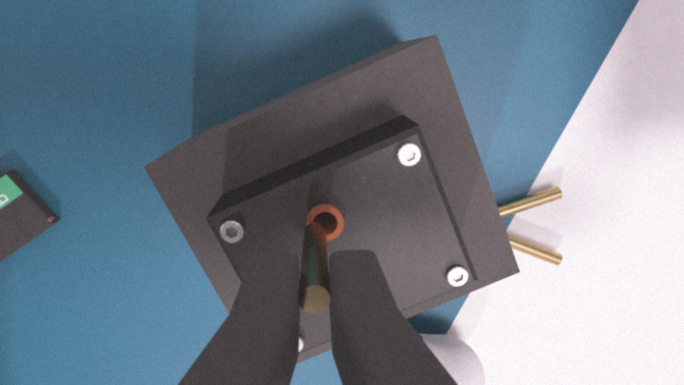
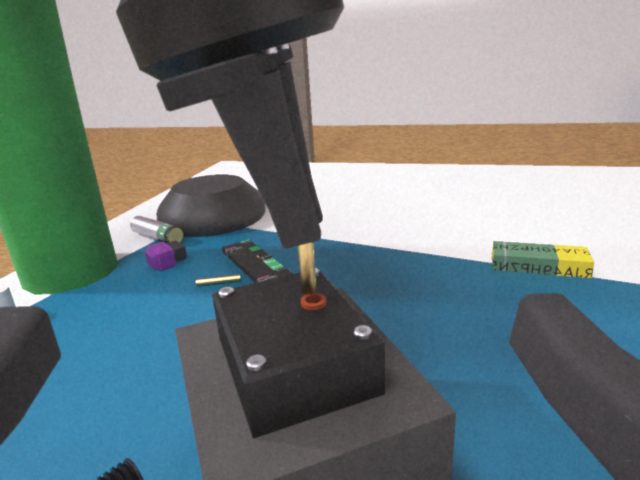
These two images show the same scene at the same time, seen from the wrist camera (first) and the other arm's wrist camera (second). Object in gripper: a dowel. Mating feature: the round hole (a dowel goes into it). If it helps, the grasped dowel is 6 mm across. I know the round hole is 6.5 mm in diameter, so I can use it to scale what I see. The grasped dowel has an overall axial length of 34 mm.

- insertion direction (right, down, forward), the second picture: [0.06, 0.92, 0.40]
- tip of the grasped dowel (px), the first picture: (314, 233)
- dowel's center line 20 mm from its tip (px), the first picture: (314, 266)
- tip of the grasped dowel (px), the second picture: (309, 290)

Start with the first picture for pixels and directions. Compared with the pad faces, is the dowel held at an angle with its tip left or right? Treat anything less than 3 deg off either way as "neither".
neither
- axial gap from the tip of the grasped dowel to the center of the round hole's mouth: 2.3 mm
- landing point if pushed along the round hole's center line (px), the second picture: (309, 295)
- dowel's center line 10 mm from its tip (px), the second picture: (307, 268)

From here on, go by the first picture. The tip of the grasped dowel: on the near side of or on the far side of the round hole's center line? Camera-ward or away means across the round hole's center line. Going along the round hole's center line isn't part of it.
far side

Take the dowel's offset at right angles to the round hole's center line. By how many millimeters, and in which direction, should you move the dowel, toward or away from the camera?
1.7 mm toward the camera
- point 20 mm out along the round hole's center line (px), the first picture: (326, 254)
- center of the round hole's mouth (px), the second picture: (313, 299)
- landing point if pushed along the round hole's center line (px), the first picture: (314, 230)
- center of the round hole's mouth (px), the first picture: (325, 223)

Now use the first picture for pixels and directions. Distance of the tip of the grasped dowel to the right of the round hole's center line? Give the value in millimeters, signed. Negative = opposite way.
-2.7

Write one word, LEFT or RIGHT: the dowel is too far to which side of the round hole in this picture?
LEFT

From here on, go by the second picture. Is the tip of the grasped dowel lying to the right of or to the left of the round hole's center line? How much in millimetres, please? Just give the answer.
1.5 mm left
